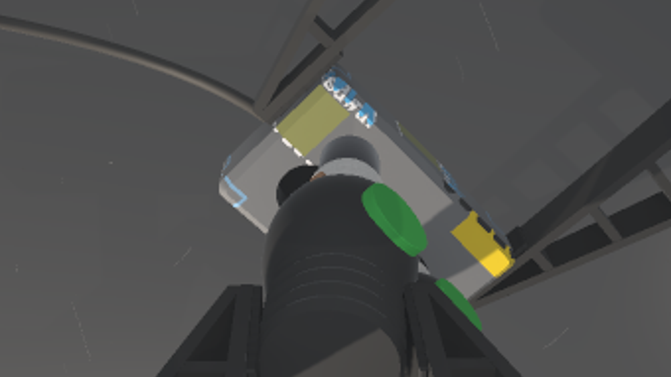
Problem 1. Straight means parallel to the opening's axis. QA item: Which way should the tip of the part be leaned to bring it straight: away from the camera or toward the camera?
The tip should be leaned 4° away from the camera.
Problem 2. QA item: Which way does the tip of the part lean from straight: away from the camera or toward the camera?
The tip leans 4° toward the camera.
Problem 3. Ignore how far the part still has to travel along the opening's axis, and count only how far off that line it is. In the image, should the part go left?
Yes
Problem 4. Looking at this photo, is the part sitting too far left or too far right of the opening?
It's sitting too far right.
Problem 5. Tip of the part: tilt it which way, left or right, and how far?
6° to the left
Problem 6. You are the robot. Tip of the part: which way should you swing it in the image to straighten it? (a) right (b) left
b
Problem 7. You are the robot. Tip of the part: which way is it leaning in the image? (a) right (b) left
a
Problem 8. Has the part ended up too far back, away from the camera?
No
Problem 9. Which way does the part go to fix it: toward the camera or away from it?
Away from the camera, 11.2 mm.
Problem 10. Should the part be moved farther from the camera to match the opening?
Yes
